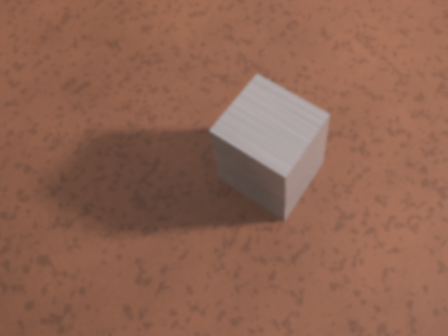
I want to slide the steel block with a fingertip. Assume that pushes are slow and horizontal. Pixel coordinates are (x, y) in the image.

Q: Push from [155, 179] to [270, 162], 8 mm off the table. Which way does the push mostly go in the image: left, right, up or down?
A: right

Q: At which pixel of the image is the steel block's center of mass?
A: [271, 148]

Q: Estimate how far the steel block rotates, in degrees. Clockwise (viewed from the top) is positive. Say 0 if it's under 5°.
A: 0
